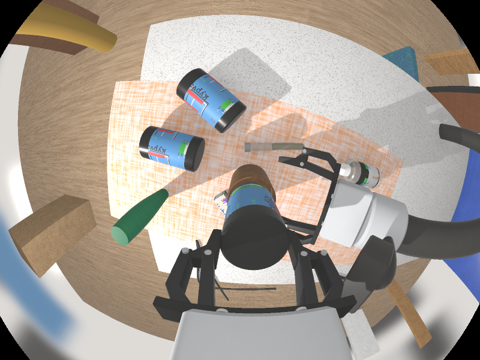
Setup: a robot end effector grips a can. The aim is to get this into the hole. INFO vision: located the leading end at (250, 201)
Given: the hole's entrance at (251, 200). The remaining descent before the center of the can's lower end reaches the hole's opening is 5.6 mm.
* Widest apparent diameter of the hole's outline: 46 px
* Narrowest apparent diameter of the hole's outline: 42 px
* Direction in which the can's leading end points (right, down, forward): [0.04, -0.28, 0.96]
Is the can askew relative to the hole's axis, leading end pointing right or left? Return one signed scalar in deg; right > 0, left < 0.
-1
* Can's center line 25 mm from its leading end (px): (251, 210)
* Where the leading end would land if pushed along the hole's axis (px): (250, 199)
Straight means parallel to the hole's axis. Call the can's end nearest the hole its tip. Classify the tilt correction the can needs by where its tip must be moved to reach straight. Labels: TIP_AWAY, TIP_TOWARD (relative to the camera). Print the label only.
TIP_TOWARD
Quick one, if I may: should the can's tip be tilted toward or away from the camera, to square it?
Toward
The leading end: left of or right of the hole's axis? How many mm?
1.2 mm left
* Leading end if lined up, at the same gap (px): (251, 202)
